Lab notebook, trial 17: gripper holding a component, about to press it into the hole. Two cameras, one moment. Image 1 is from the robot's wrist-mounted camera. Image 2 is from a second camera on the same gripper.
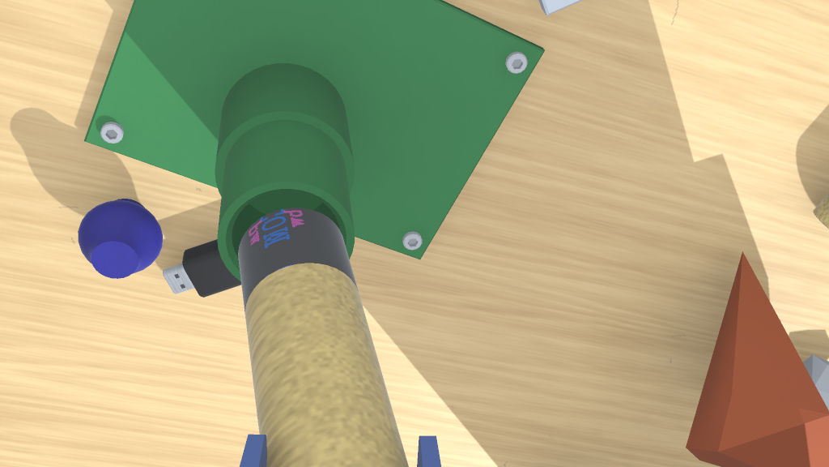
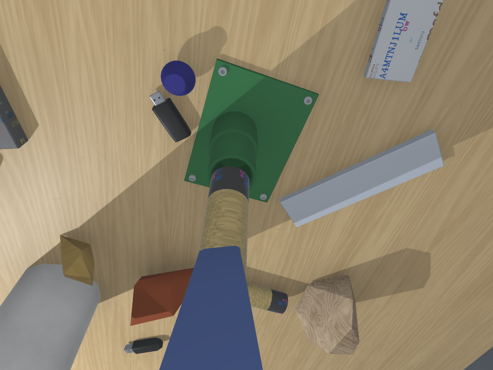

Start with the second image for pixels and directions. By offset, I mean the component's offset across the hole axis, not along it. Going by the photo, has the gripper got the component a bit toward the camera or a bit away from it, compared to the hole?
A bit away from the camera, 1.1 mm.
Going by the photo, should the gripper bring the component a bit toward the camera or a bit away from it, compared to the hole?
A bit toward the camera, 1.1 mm.
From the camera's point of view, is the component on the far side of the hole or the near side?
The far side
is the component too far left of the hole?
yes
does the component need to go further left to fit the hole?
no
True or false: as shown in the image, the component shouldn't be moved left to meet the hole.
True
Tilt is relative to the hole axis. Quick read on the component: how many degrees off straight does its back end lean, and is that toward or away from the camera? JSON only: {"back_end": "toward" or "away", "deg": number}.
{"back_end": "away", "deg": 6}
